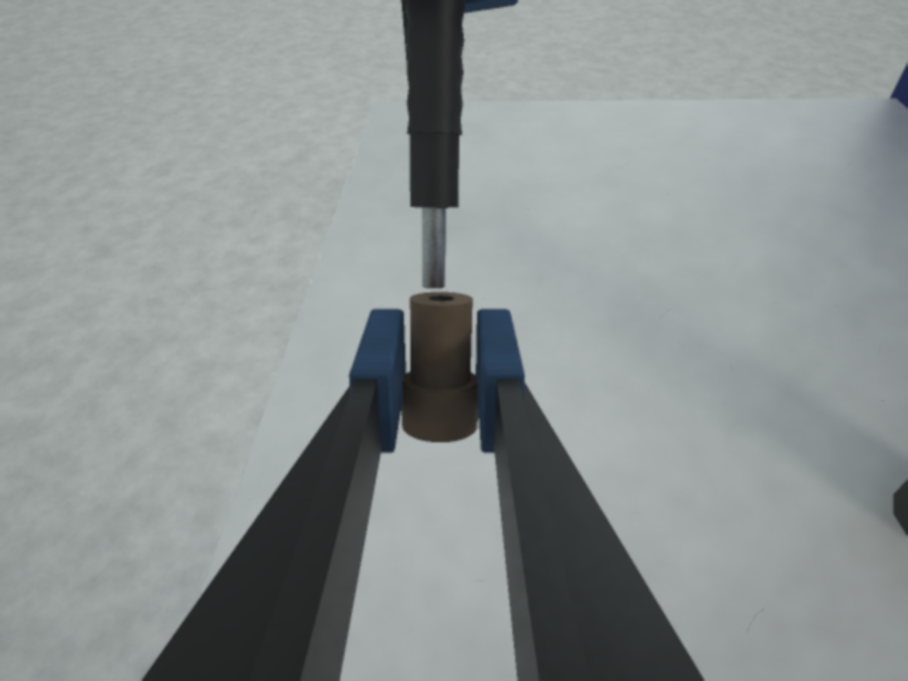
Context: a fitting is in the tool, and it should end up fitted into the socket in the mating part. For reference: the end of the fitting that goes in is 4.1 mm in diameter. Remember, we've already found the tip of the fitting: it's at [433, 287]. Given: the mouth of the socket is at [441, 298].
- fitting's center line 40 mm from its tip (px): [435, 36]
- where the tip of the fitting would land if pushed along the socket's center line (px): [433, 294]
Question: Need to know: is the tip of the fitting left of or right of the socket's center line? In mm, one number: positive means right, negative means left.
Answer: -1.4
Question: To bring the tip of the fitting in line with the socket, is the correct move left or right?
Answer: right
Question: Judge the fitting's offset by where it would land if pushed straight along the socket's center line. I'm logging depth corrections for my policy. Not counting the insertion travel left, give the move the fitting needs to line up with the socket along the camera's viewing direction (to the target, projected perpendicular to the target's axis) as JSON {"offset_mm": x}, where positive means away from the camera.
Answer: {"offset_mm": -2.8}
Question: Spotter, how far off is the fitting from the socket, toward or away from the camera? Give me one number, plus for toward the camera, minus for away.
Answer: -2.8 mm
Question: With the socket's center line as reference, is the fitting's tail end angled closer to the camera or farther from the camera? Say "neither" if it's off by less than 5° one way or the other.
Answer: neither
